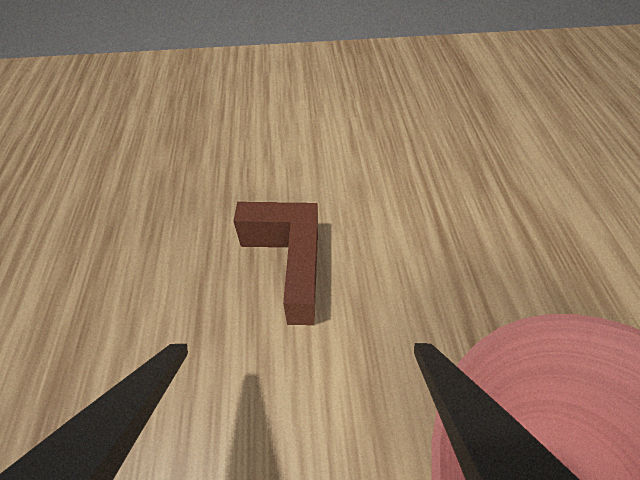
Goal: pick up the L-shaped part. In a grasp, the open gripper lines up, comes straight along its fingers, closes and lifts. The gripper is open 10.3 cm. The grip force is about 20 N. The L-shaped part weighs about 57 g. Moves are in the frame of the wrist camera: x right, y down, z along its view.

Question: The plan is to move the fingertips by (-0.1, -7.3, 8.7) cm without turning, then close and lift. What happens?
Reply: The fingers miss it, and close on air.
